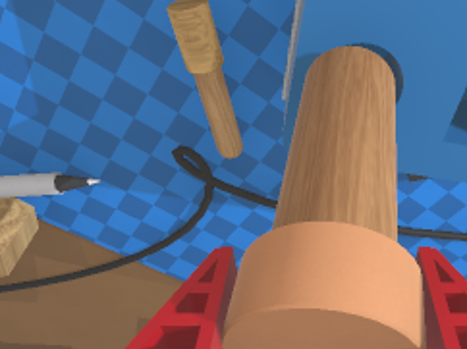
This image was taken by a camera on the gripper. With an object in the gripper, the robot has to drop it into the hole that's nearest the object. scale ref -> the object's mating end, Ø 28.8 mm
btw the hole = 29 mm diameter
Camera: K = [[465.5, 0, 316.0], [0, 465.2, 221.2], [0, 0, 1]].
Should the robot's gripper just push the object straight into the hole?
No. Tilt the object's rear end 6.8° right and 4.2° toward the camera, pivoting on its tip. Shift the object 0.0030 m right and 0.0017 m away from the camera. Then guide it straight in.

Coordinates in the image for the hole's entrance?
(358, 87)

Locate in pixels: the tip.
(349, 88)

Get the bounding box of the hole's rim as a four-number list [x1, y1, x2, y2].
[314, 43, 403, 125]

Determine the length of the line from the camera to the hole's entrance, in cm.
15.8 cm

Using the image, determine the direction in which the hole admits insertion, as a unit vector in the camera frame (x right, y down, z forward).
[0.00, -0.68, 0.73]

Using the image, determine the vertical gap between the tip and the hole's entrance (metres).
0.0033 m

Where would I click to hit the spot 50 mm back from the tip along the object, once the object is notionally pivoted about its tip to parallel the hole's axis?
(360, 186)

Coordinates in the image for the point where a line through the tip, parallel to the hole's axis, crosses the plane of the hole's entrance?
(348, 83)
